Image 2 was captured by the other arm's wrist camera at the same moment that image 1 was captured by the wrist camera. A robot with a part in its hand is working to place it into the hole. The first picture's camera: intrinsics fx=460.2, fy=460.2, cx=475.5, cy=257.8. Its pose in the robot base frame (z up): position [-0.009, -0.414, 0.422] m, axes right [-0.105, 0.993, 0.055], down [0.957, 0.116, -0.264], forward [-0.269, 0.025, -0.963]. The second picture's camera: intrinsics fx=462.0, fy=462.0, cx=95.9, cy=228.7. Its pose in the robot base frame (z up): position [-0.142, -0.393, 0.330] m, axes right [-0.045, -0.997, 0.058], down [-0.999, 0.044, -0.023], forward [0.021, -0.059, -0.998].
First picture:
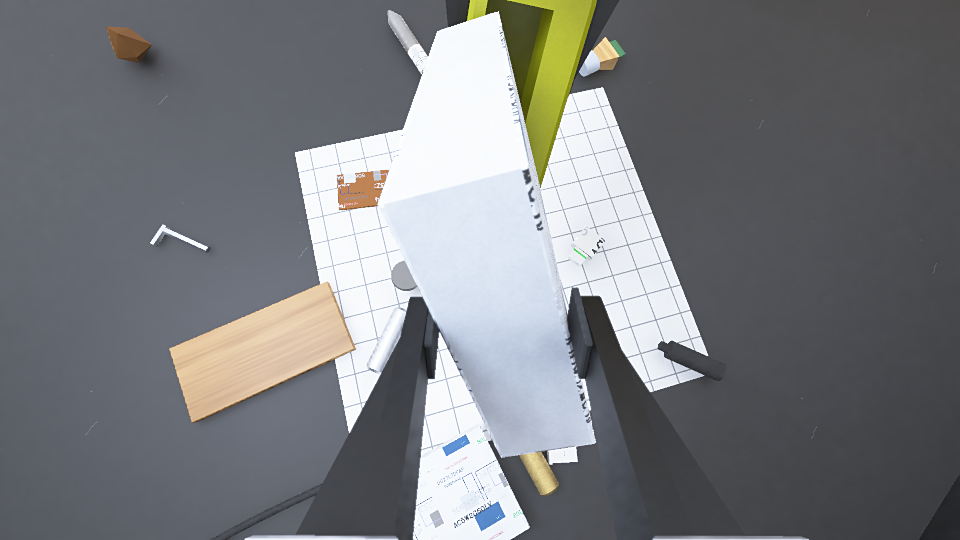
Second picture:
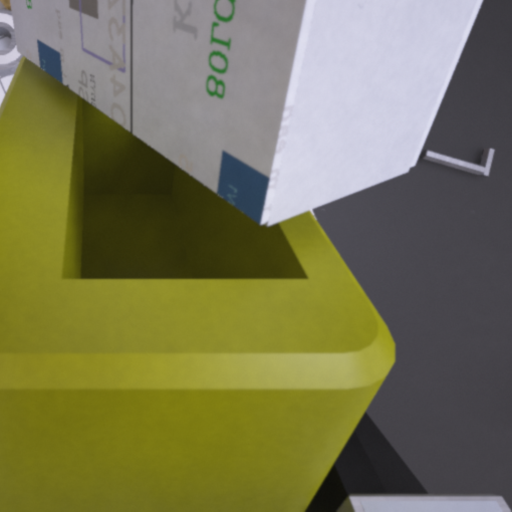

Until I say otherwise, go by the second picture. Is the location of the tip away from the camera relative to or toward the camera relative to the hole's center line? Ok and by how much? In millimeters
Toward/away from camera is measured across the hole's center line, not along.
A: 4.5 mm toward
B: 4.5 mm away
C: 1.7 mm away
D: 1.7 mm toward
B

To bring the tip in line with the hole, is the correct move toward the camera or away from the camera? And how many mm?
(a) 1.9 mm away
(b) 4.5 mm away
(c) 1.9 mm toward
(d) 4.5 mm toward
d

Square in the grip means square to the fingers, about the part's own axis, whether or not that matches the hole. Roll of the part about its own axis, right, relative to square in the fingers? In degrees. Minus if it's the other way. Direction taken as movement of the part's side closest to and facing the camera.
16

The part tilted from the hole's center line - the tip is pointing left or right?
right

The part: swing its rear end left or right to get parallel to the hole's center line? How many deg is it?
right, 3°

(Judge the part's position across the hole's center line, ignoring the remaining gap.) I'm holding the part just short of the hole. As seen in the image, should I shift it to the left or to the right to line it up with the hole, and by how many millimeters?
To the left, 0.7 mm

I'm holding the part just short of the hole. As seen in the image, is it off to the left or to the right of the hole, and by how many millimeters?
To the right, 0.7 mm

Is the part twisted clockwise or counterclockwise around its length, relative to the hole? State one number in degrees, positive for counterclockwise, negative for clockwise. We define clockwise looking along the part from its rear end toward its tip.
27

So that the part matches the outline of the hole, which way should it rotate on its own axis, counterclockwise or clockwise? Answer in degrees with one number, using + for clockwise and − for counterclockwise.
27

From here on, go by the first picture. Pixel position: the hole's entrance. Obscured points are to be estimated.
[499, 105]

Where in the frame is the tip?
[494, 117]

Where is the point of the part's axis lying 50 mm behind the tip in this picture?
[497, 172]

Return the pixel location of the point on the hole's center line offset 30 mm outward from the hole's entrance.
[498, 132]

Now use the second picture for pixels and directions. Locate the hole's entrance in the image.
[149, 122]

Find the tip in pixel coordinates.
[156, 94]

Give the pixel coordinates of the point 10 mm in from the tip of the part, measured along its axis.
[158, 32]

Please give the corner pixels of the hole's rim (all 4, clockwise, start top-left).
[81, 55], [187, 55], [309, 279], [61, 279]

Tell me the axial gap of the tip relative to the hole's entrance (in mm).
3.3 mm

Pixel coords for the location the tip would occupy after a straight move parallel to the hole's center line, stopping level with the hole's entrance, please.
[154, 112]

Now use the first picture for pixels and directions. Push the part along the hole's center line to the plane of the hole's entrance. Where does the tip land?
[494, 115]
